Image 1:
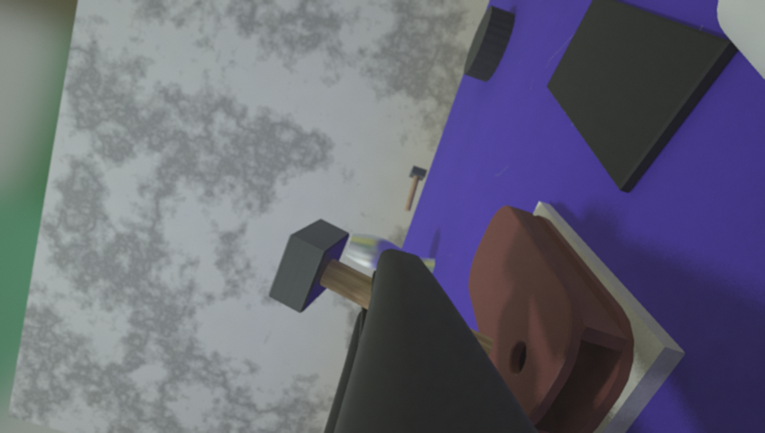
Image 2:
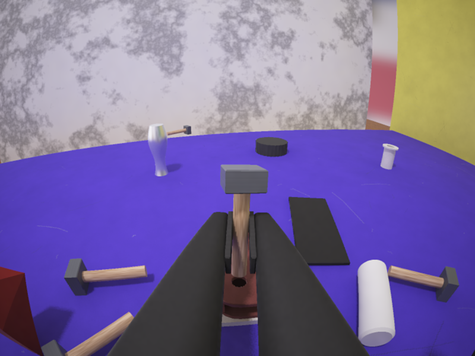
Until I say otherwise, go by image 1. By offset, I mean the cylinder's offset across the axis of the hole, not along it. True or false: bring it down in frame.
False
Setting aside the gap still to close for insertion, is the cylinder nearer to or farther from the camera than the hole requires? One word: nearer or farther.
nearer
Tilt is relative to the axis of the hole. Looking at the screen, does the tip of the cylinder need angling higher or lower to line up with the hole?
Higher
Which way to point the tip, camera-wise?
Away from the camera.
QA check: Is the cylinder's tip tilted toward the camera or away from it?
The tip is tilted 10° toward the camera.
